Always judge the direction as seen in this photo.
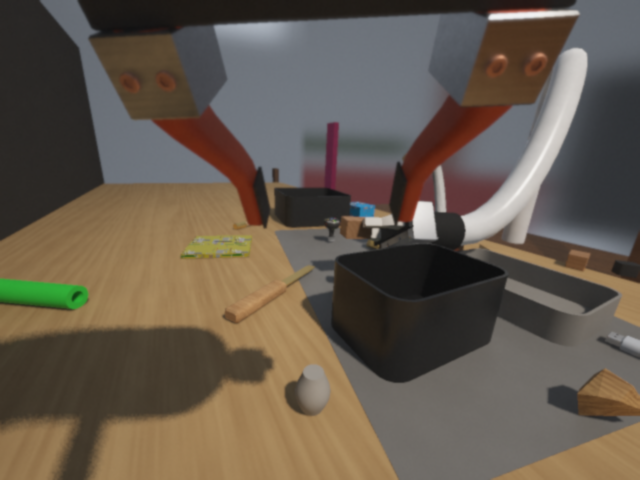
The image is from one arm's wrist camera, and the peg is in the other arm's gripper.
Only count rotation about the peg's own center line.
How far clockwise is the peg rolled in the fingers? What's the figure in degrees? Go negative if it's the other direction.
31

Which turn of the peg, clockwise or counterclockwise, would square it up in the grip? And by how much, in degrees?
counterclockwise, 31°
